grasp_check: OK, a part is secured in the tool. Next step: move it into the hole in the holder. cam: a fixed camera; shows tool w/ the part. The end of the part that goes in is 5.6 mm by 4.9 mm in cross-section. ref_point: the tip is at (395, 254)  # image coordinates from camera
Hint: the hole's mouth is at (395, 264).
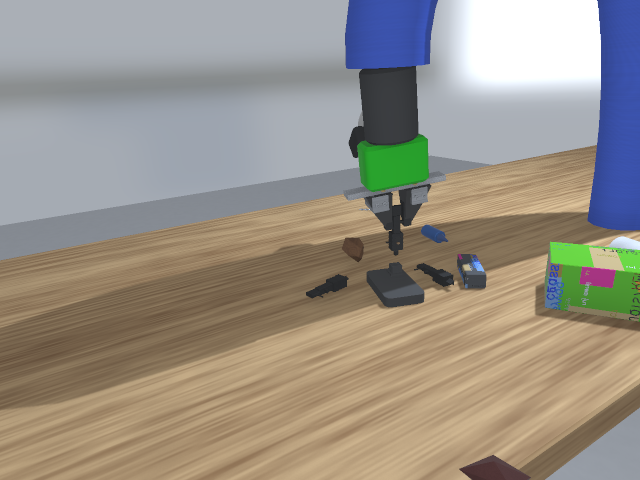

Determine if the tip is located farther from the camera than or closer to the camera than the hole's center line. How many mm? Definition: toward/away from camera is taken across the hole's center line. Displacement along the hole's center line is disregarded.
Unclear from this view: somewhere between 5.0 mm closer and 7.0 mm farther. I'd look again from closer, or from another side.
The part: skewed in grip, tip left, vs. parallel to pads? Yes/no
yes
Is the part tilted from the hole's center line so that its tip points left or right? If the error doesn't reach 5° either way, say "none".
none
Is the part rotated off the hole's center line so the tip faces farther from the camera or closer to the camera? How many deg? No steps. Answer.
0°
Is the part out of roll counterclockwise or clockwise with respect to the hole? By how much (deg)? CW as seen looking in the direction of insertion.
Can't tell exactly from this view: probably between 44° clockwise and 45° counterclockwise. I'd look again from closer, or from another side.
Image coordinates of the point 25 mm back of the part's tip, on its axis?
(395, 233)
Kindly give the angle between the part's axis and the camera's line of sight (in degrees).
68
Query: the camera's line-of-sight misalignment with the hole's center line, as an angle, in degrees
67
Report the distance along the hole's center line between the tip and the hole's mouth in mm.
11.1 mm
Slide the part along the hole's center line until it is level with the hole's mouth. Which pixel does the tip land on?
(395, 264)
